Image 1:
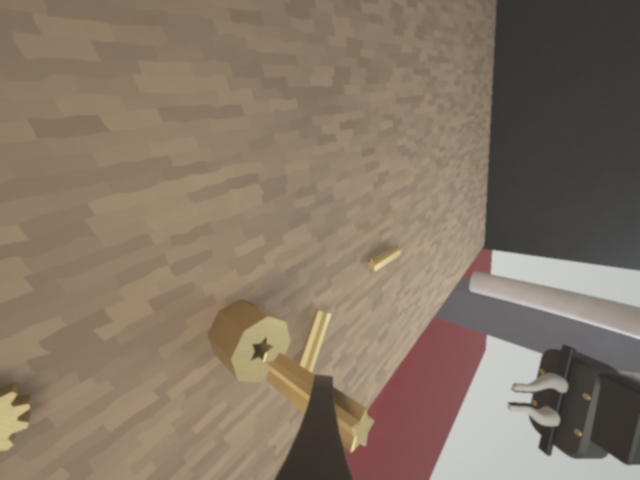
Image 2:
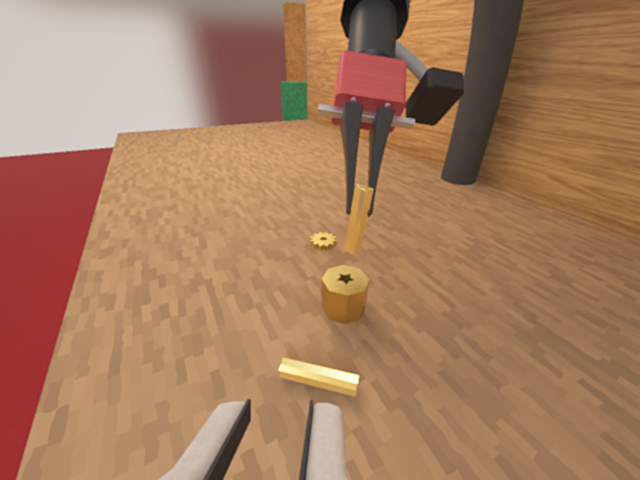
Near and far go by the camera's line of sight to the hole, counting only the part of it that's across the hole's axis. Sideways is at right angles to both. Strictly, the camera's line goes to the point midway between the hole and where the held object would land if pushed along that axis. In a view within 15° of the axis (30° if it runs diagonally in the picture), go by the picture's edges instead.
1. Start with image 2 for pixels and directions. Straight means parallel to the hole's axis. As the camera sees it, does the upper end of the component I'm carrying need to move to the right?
No

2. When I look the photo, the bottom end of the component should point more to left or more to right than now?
right

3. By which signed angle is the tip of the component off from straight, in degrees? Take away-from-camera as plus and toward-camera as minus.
-3°

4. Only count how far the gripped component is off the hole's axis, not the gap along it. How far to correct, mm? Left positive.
3.9 mm

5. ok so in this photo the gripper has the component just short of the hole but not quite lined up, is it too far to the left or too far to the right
too far to the right

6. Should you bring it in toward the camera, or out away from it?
In toward the camera
